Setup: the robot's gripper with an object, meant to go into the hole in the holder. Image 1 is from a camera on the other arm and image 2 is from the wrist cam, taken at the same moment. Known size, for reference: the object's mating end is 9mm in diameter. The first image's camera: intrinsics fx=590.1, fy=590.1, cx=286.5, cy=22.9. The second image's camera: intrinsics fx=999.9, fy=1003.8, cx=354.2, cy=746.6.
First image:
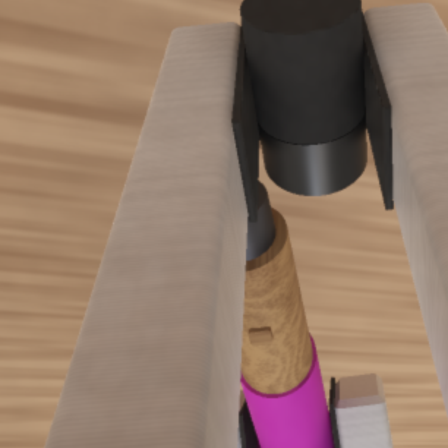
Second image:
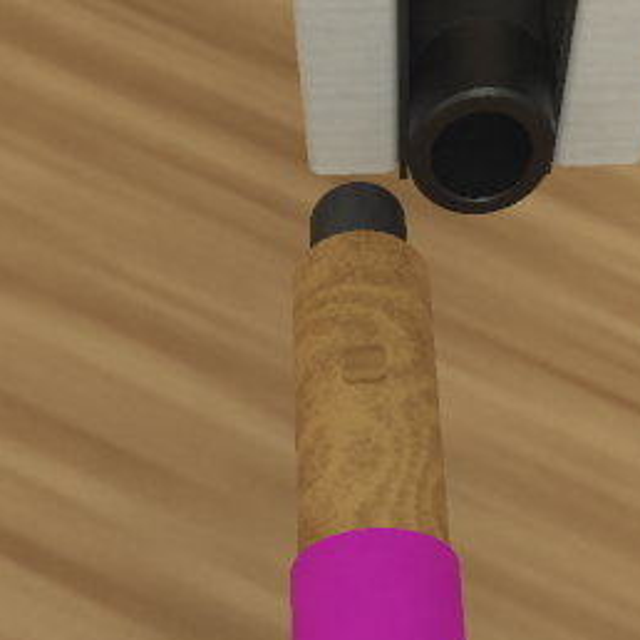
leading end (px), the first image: [235, 197]
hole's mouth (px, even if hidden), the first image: [315, 159]
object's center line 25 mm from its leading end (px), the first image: [264, 310]
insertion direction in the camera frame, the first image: [-0.10, -0.86, -0.50]
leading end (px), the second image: [357, 220]
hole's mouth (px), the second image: [481, 158]
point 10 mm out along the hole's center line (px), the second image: [484, 243]
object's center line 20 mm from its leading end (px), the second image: [366, 398]
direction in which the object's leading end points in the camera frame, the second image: [-0.04, -0.94, 0.33]
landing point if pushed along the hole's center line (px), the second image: [357, 168]
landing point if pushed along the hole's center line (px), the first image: [229, 164]

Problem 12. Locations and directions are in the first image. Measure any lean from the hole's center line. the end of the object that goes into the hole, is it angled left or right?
left

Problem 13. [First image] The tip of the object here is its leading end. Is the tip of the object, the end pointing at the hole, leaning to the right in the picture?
No

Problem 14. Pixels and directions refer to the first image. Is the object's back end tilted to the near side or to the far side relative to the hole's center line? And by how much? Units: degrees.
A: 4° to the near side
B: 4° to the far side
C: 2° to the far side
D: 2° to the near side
D

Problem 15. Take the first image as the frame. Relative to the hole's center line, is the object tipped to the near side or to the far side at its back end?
near side

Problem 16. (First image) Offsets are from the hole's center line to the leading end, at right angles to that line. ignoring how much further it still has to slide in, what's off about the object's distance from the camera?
it's too far

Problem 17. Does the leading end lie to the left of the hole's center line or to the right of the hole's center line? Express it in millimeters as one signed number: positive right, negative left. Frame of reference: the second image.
-12

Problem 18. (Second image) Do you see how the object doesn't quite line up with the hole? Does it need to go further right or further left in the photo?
It needs to go further right.
